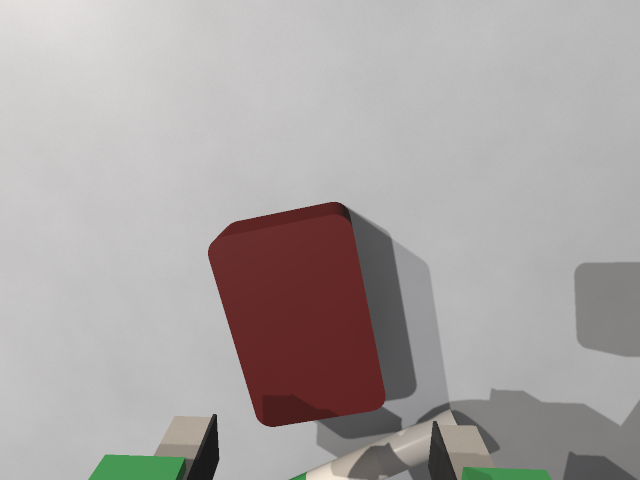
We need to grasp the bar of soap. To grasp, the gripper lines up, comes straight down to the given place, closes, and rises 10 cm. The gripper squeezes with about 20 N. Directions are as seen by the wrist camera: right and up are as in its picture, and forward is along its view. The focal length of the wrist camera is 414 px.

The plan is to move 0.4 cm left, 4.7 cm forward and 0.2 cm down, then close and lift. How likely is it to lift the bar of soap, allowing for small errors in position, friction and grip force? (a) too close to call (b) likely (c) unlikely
b

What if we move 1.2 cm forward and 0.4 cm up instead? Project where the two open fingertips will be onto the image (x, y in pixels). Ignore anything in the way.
[226, 411] and [421, 417]

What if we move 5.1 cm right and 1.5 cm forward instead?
[364, 417] and [556, 423]

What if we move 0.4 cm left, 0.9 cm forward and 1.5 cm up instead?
[212, 381] and [411, 387]
